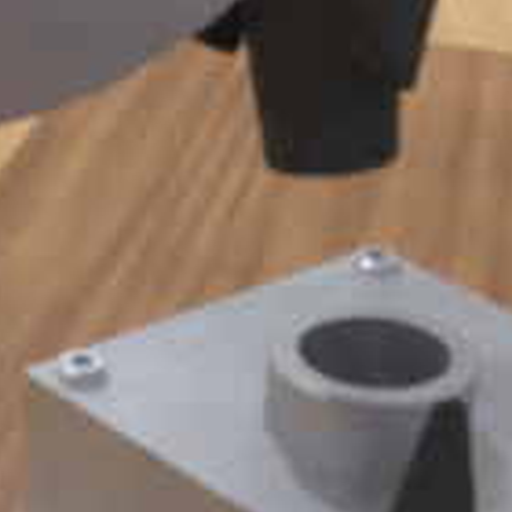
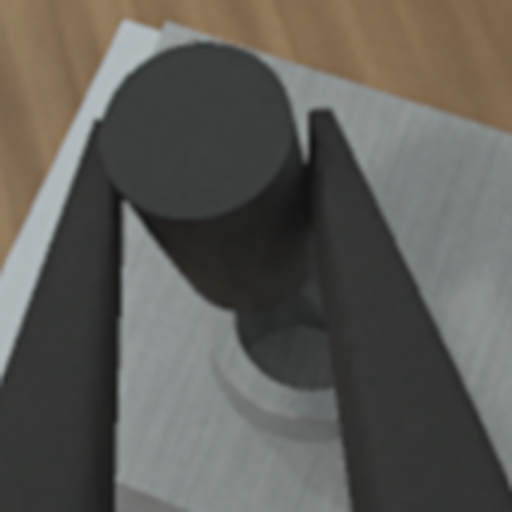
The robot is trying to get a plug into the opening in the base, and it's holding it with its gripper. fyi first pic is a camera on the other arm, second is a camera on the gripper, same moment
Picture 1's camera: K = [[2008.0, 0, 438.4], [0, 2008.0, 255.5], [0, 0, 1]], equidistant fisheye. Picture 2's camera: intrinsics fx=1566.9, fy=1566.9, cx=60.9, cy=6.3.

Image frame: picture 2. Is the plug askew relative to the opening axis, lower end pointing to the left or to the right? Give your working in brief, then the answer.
Lower end at (248, 245)
30 mm back along its center line: (197, 133)
If it were straight, that would be at (247, 132)
The difference has a component of 49.6 px to the left
At about 9.8 px/mm, that's 49.6 / 9.8 = 5.1 mm
Its top leans asin(5.1 / 30) = 10° that way, so its lower end points to the right
Answer: Right
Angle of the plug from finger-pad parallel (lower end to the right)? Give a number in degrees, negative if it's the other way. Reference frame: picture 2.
10
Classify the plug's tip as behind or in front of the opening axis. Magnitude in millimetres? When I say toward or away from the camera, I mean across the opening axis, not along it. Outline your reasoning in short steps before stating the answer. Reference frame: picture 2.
Picture 2: lower end at (248, 245), opening at (309, 317)
Picture 1: lower end at (332, 156), opening at (374, 351)
Let g be the gap along the axis, d the offset away from picture 2's camera, and s the offset to the right in picture 2
s ≈ -7.9 mm
In picture 2 it looks 7.5 mm out along the axis: 0.34 g + 0.94 d + 0.05 s = 7.5
In picture 1 it looks 23.5 mm out along the axis: 0.89 g + 0.42 d - 0.18 s = 23.5
Solving: g = 25.1 mm, d = -0.7 mm
Answer: In front, 0.7 mm
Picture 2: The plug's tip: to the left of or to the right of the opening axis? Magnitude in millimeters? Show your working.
Lower end at (248, 245), opening at (309, 317)
Gap along the axis ≈ 25.2 mm
Pushed straight in, it lands at (248, 319)
Its miss has a component of 60.6 px to the left
Scale that way ≈ 7.66 px/mm
Offset = 60.6 / 7.66 = 7.9 mm
Answer: Left, 7.9 mm
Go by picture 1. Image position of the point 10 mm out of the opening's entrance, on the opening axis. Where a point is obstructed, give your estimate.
(381, 281)
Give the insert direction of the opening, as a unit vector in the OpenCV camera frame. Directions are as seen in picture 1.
[-0.10, 0.91, 0.41]
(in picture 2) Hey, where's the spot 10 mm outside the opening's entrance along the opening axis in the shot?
(312, 289)
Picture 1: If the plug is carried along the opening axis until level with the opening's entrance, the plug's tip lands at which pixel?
(316, 337)
